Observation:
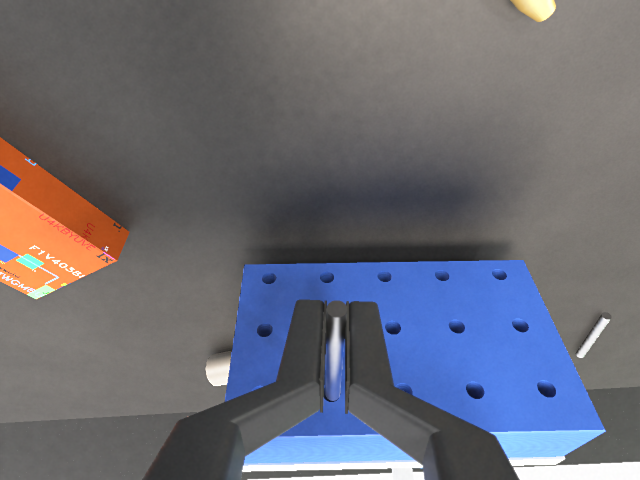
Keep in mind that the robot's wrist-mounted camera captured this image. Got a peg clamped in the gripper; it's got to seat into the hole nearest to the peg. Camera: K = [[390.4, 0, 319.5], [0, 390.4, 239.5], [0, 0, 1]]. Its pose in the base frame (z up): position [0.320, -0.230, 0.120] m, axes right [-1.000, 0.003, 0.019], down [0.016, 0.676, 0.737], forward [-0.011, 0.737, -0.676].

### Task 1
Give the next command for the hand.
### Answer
It's lined up and straight, so push it straight in.

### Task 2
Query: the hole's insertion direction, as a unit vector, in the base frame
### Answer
[0.00, 1.00, 0.00]

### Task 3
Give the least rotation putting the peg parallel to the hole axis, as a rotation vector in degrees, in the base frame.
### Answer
[-1, 0, 0]

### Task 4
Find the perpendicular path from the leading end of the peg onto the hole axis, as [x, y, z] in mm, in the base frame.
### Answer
[0.5, 0.0, -0.2]
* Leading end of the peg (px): (332, 393)
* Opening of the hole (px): (331, 393)
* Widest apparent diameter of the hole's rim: 18 px
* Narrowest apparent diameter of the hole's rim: 18 px
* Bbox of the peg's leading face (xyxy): [325, 386, 340, 400]
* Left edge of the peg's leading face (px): (325, 392)
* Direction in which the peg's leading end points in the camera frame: [0.00, 0.69, 0.72]

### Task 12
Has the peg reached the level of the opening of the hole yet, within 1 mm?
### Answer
Yes
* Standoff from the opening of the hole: 0.000 m
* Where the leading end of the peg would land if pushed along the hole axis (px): (332, 393)
